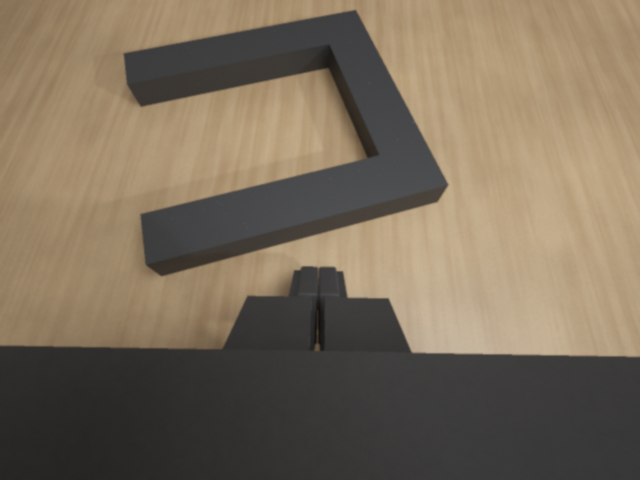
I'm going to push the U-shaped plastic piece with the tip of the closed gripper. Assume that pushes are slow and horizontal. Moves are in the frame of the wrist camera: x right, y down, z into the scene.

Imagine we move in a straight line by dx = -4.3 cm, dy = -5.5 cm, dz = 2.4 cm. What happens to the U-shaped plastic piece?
It slides, and turns clockwise by about 25° (seen from above).

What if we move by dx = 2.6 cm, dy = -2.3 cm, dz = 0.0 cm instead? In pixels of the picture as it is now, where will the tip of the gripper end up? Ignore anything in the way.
(387, 227)

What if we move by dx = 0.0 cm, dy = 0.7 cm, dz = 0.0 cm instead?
(318, 306)

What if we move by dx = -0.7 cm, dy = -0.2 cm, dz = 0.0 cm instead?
(300, 283)

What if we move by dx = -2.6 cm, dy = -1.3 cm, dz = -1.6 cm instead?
(238, 255)

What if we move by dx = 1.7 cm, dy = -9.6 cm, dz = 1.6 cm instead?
(358, 58)
